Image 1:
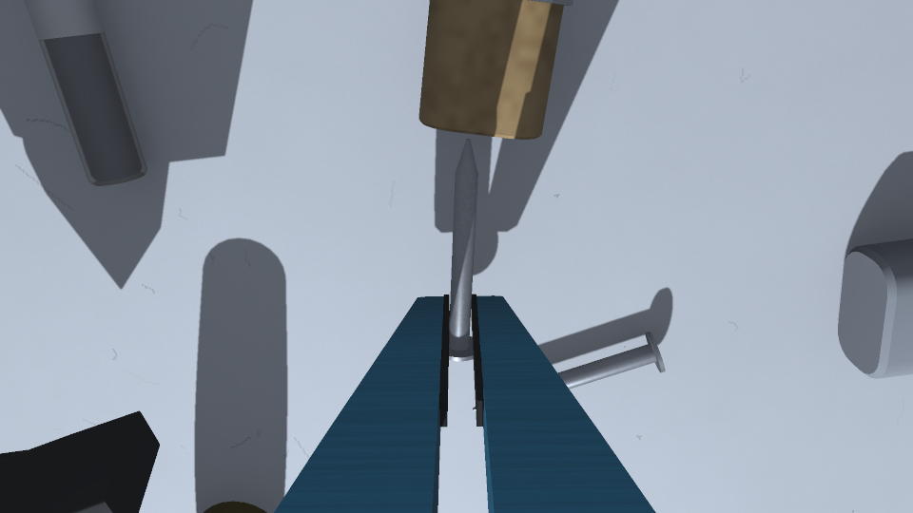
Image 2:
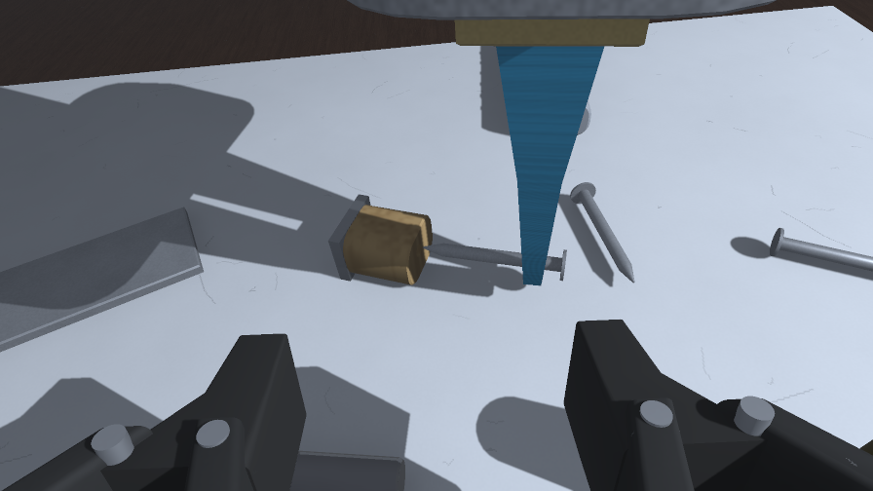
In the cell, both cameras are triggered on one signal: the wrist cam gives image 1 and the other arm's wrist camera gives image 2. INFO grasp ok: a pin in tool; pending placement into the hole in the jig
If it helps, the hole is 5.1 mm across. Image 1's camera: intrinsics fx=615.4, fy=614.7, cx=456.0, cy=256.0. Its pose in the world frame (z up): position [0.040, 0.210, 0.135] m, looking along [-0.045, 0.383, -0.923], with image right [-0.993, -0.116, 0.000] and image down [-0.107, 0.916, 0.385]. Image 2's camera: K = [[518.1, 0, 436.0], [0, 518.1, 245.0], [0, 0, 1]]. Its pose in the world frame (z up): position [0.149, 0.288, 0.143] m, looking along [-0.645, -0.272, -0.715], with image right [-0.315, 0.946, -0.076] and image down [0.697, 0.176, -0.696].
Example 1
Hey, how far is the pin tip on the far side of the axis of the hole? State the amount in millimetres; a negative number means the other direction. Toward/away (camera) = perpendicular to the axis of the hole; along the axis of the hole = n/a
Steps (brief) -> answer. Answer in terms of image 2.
Image 2: tip at (423, 247), hole at (419, 250)
Image 1: tip at (468, 138), hole at (470, 126)
Let g be the gap along the axis, d the offset away from image 2's camera, and s the offset downward in image 2
s ≈ -1.2 mm
In image 2 it looks 1.4 mm out along the axis: 0.95 g + 0.3 d = 1.4
In image 1 it looks -0.2 mm across the axis (right is positive): 0.63 d - 0.78 s = -0.2
Solving: g = 2.0 mm, d = -1.8 mm
So: -1.8

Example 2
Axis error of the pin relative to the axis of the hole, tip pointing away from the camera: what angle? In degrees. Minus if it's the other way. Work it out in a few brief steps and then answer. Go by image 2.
If it were straight, the pin would be seen about 73° from end-on
It's seen about 76° from end-on
Its back end leans 76 - 73 = 3° farther from the camera, so its tip points closer to the camera
So: -3

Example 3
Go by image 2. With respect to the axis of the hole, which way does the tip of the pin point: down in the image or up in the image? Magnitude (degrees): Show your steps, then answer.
Tip at (423, 247)
30 mm back along its center line: (509, 258)
If it were straight, that would be at (508, 263)
The difference has a component of 5.2 px up in the image
At about 3.0 px/mm, that's 5.2 / 3.0 = 1.7 mm
Its back end leans asin(1.7 / 30) = 3° that way, so its tip points down in the image
So: 3° down

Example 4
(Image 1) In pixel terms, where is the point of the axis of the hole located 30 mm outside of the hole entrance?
(453, 264)

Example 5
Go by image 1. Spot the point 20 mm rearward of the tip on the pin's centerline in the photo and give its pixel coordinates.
(463, 233)

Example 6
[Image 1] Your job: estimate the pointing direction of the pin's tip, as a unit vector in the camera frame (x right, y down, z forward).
[0.04, -0.92, -0.39]

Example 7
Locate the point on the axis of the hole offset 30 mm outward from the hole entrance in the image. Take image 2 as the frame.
(502, 266)

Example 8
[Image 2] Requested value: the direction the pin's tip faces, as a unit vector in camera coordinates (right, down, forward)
[-0.97, -0.12, 0.22]

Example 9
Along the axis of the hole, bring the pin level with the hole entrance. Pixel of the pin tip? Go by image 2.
(418, 246)

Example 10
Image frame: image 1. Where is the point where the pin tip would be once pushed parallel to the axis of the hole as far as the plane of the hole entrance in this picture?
(469, 128)

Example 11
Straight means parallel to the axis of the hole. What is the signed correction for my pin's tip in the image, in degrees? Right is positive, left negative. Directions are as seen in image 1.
4°
